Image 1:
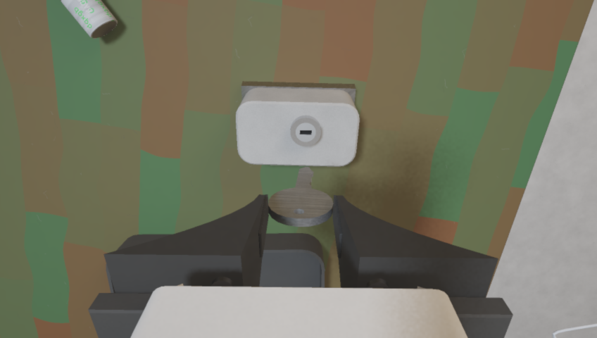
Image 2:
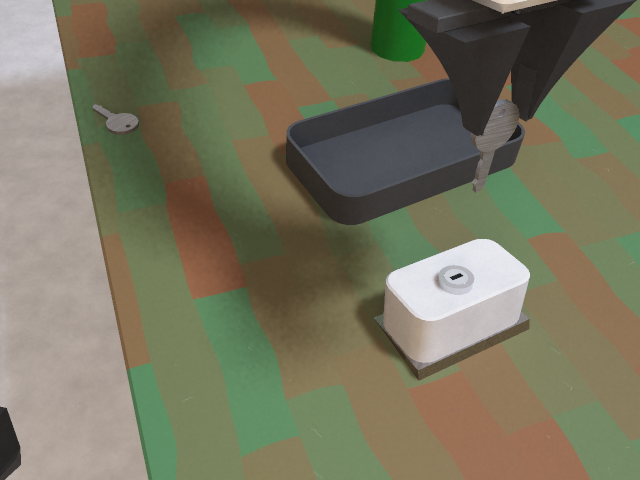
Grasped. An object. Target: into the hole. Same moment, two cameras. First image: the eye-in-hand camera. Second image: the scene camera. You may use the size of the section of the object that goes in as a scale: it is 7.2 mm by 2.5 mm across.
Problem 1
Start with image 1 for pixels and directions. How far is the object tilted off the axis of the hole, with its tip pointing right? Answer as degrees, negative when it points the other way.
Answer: +5
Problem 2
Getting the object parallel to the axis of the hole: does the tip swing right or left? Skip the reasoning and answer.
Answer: Left
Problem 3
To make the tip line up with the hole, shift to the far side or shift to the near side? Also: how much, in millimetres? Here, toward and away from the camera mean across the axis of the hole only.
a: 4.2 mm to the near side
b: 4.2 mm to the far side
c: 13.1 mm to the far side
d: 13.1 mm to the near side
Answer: b
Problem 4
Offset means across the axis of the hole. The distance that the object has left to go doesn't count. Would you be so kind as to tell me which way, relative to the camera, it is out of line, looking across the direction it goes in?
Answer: Toward the camera
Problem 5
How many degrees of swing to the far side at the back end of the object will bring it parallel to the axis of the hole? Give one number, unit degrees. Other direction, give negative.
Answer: +4
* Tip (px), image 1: (307, 169)
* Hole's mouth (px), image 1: (305, 132)
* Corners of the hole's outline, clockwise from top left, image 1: (299, 130), (311, 130), (311, 134), (299, 134)
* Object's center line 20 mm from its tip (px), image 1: (303, 187)
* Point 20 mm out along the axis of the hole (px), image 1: (305, 144)
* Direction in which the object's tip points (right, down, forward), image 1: [0.09, -0.39, 0.92]
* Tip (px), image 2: (475, 191)
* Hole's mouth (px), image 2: (456, 276)
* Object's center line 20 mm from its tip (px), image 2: (485, 157)
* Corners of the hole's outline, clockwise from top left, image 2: (449, 277), (460, 272), (463, 276), (452, 280)
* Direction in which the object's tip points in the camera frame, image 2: [-0.08, 0.77, 0.63]
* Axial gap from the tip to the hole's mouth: 61.2 mm
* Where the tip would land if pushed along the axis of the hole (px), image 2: (460, 281)
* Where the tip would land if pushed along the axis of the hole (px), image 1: (306, 126)
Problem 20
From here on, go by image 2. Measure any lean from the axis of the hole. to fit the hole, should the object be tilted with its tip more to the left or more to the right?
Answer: right
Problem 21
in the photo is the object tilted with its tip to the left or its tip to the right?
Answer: left
